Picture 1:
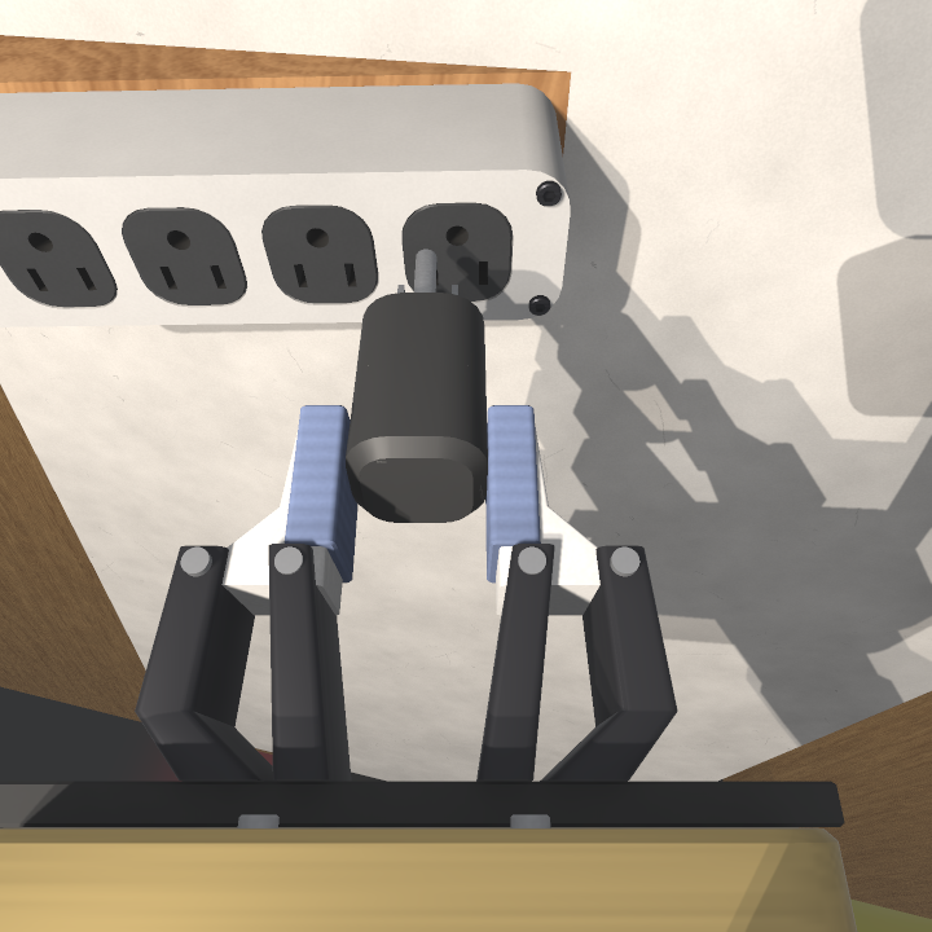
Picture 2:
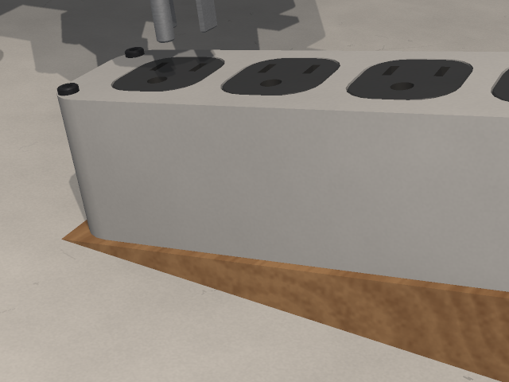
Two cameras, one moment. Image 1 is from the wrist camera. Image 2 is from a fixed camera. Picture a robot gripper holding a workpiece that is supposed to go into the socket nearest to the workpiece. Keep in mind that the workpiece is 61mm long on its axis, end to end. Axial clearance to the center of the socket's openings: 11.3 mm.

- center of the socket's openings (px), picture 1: [457, 256]
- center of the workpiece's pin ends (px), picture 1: [427, 277]
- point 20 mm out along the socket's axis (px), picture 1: [457, 309]
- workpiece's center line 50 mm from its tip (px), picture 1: [419, 445]
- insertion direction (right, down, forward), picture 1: [0.00, -0.79, 0.61]
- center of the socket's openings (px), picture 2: [168, 72]
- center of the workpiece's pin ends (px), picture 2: [178, 34]
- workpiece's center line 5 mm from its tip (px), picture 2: [175, 15]
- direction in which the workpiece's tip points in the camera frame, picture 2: [0.12, 0.91, 0.40]
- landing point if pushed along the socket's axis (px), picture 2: [185, 76]
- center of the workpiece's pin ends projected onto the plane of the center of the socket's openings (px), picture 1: [429, 248]
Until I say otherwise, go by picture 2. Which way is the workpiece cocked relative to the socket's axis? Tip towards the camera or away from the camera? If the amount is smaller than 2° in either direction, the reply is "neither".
neither
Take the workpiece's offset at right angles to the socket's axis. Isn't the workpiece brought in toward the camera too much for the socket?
Yes
